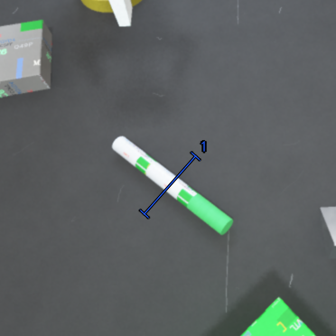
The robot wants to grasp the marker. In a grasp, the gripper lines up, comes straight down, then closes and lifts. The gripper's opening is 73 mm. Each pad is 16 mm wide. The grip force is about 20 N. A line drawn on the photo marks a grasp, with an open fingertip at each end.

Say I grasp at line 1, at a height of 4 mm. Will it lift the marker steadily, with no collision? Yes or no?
Yes
